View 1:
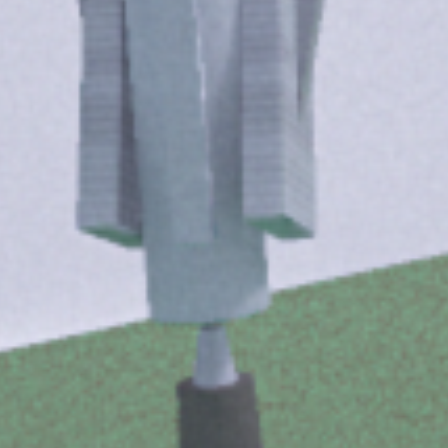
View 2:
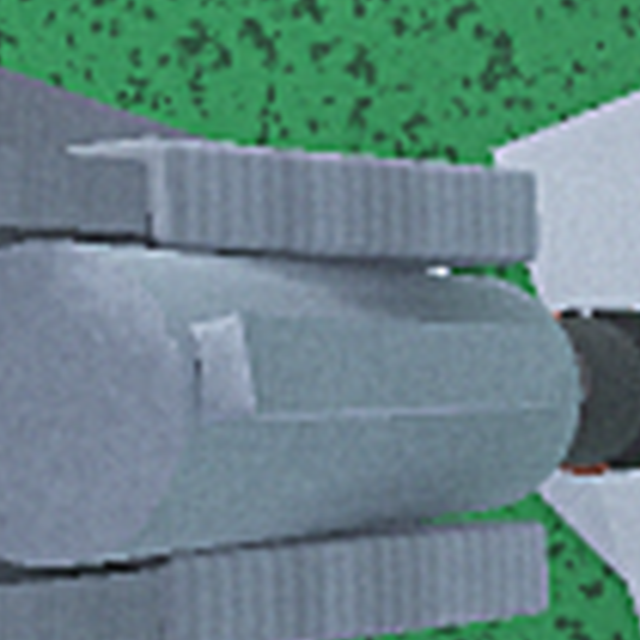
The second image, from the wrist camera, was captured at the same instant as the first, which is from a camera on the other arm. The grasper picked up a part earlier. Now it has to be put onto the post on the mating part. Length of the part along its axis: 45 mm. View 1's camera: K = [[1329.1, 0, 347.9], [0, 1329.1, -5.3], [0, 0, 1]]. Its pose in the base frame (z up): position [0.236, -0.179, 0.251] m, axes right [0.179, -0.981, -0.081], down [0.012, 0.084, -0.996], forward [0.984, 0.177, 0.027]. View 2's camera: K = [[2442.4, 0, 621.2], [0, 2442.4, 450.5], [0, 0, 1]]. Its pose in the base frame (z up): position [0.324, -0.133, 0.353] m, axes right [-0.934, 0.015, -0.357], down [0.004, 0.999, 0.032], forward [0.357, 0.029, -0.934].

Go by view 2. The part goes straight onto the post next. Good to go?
Yes. It's lined up and straight, so push it straight on.
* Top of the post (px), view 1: (211, 326)
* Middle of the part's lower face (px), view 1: (210, 311)
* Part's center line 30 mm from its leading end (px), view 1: (190, 53)
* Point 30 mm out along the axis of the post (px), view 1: (191, 67)
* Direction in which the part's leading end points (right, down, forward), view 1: [0.08, 1.00, -0.03]
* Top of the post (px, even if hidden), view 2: (485, 393)
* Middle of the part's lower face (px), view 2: (473, 393)
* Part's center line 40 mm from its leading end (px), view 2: (103, 403)
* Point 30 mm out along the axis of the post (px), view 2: (235, 399)
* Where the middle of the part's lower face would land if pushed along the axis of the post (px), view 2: (485, 393)
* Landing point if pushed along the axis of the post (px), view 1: (211, 326)
